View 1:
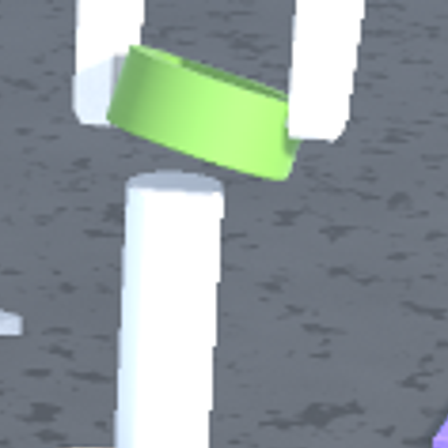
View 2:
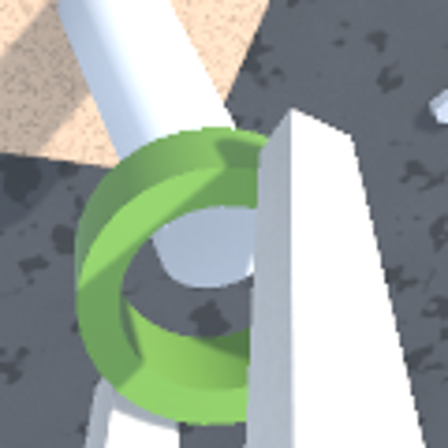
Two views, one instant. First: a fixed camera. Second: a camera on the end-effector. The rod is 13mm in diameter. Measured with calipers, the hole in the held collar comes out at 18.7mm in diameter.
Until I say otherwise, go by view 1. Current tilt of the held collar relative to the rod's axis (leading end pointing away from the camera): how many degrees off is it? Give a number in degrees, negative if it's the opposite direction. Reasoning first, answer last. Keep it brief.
If it were straight, the held collar would be seen about 75° from end-on
It's seen about 85° from end-on
Its tail end leans 85 - 75 = 10° further from the camera, so its leading end points nearer to the camera
Answer: -10
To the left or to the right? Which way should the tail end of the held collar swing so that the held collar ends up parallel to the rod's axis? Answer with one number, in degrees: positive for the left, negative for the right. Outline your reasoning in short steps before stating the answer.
Leading end at [195, 149]
10 mm back along its center line: [220, 78]
If it were straight, that would be at [199, 76]
The difference has a component of 20.7 px to the right
At about 7.44 px/mm, that's 20.7 / 7.44 = 2.8 mm
Its tail end leans asin(2.8 / 10) = 16° that way, so its leading end points to the left
Answer: +16
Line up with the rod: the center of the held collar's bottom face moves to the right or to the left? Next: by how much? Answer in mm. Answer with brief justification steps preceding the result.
Leading end at [195, 149], rod at [175, 184]
Gap along the axis ≈ 4.3 mm
Pushed straight on, it lands at [194, 180]
Its miss has a component of 18.6 px to the right
Scale that way ≈ 7.37 px/mm
Offset = 18.6 / 7.37 = 2.5 mm
Answer: Left, 2.5 mm
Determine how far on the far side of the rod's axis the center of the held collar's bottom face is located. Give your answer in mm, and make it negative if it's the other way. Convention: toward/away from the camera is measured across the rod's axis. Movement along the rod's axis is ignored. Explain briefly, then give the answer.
View 1: leading end at [195, 149], rod at [175, 184]
View 2: leading end at [210, 252], rod at [222, 239]
Let g be the gap along the axis, d the offset away from view 1's camera, and s the offset to the right in view 1
s ≈ 2.5 mm
In view 1 it looks 4.9 mm out along the axis: 0.96 g + 0.27 d = 4.9
In view 2 it looks -1.6 mm across the axis (right is positive): -0.94 d + 0.33 s = -1.6
Solving: g = 4.4 mm, d = 2.6 mm
Answer: +2.6
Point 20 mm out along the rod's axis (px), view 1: [182, 38]
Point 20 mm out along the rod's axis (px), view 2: [287, 378]
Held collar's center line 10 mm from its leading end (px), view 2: [222, 299]
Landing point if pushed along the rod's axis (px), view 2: [197, 224]
